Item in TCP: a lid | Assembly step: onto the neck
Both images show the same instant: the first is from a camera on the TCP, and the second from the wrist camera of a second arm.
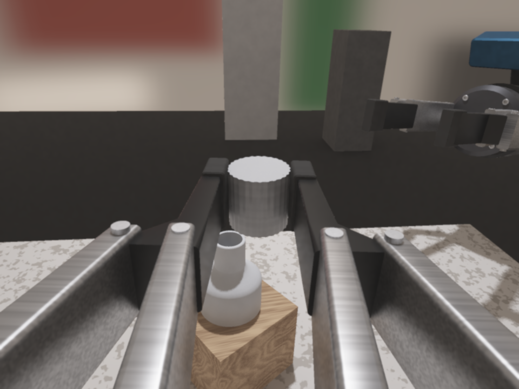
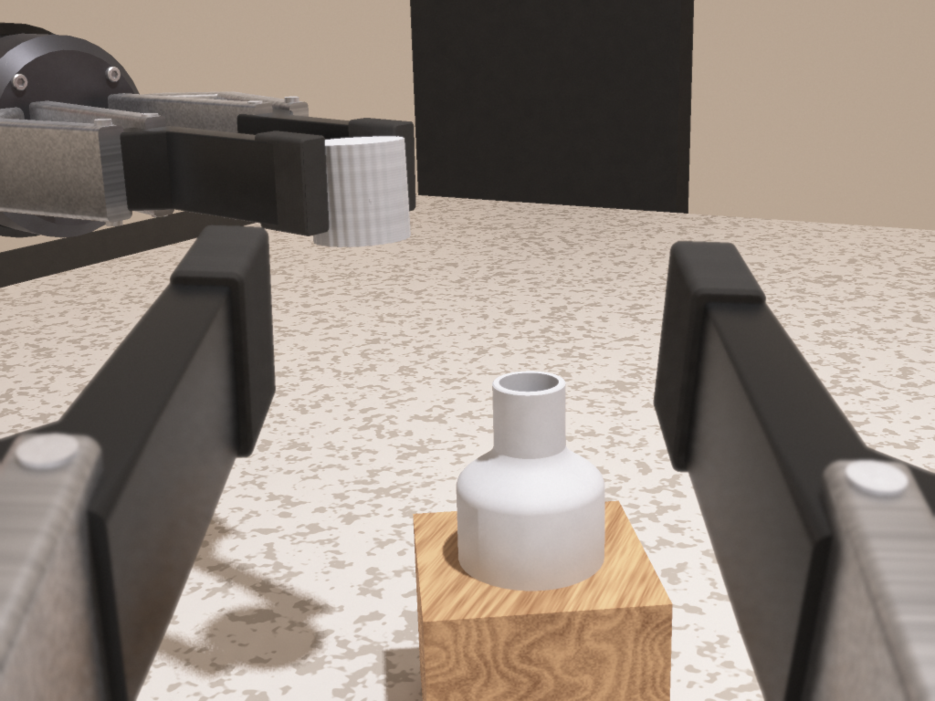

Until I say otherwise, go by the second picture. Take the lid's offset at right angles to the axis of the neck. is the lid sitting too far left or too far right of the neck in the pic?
too far left
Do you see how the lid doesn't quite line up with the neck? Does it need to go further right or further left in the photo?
It needs to go further right.
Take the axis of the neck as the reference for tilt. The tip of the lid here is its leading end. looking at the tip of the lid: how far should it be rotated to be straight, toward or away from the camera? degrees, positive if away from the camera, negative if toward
+2.0°
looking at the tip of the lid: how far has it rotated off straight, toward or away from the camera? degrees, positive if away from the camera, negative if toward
-2.0°
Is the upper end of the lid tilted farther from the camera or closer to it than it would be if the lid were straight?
farther
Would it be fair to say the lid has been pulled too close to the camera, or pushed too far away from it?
pushed
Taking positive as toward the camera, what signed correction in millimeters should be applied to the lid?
+13 mm
